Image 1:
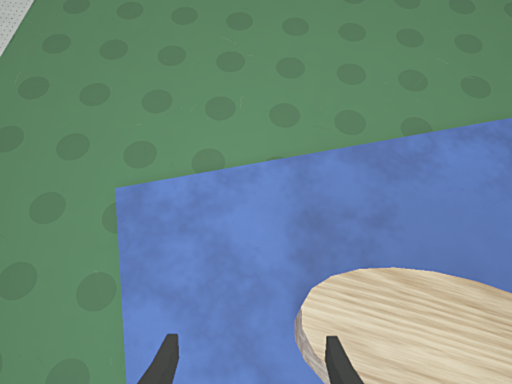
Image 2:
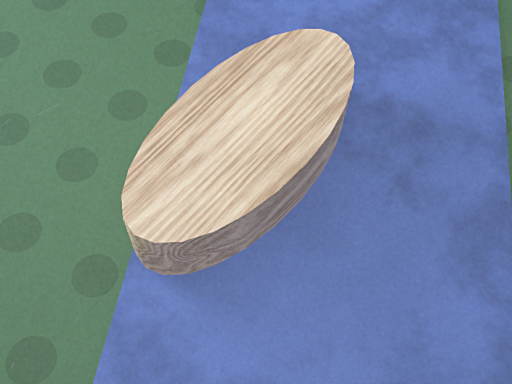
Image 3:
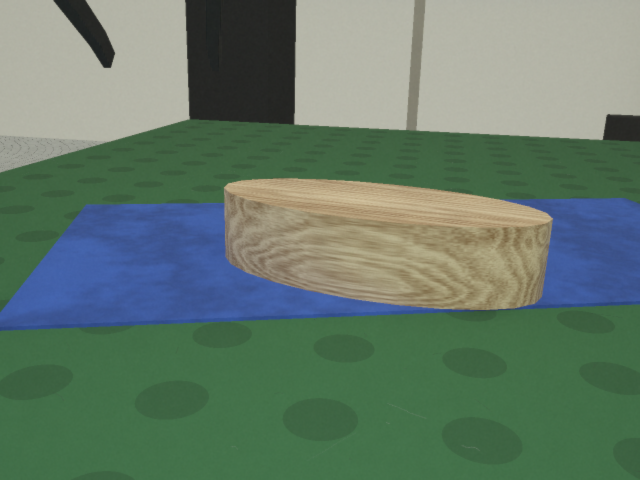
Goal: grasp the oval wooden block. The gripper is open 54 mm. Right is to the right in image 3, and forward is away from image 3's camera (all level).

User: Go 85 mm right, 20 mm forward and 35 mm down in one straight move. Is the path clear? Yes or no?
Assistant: Yes
